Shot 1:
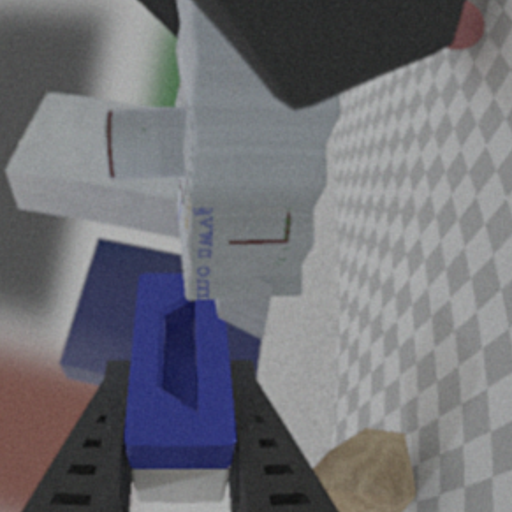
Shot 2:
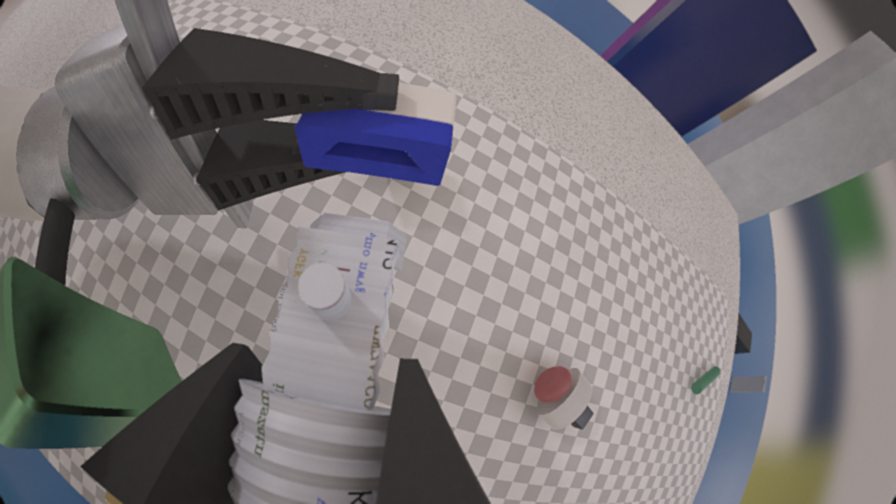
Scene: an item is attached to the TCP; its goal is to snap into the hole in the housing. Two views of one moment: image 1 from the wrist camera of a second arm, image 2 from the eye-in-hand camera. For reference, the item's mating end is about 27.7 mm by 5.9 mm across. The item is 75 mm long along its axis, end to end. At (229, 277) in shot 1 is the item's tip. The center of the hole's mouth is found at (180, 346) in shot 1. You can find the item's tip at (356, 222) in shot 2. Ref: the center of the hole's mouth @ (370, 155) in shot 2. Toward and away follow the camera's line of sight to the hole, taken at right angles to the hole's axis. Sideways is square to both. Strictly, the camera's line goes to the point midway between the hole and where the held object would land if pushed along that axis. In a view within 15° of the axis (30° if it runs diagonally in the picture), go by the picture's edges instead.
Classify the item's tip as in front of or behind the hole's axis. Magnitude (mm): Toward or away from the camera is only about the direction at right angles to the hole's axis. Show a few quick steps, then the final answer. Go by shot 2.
Shot 2: tip at (356, 222), hole at (370, 155)
Shot 1: tip at (229, 277), hole at (180, 346)
Let g be the gap along the axis, d the offset away from shot 2's camera, and s the offset to the right in shot 2
s ≈ 1.1 mm
In shot 2 it looks 17.9 mm out along the axis: 0.76 g + 0.65 d - 0.01 s = 17.9
In shot 1 it looks 7.9 mm across the axis (right is positive): 0.98 d + 0.18 s = 7.9
Solving: g = 16.8 mm, d = 7.9 mm
So: behind, 7.9 mm

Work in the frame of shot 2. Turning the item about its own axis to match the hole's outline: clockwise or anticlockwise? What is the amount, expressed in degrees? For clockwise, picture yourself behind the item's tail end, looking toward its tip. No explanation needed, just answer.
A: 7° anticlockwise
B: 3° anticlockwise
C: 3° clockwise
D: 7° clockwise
C

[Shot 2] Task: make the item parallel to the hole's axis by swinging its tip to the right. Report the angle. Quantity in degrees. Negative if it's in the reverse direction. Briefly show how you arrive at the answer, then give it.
Tip at (356, 222)
50 mm back along its center line: (319, 417)
If it were straight, that would be at (322, 418)
The difference has a component of 3.9 px to the left
At about 4.4 px/mm, that's 3.9 / 4.4 = 0.9 mm
Its tail end leans asin(0.9 / 50) = 1° that way, so its tip points to the right
So: -1
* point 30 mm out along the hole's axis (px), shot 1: (180, 205)
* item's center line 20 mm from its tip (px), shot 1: (239, 166)
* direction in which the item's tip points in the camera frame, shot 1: [0.00, 0.69, 0.73]
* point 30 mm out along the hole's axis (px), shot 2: (344, 255)
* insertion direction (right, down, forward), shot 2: [0.07, -0.90, 0.43]
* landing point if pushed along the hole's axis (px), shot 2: (369, 173)
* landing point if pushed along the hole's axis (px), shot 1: (222, 347)

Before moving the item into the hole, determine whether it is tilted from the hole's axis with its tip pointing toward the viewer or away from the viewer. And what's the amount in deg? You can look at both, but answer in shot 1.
away, 1°
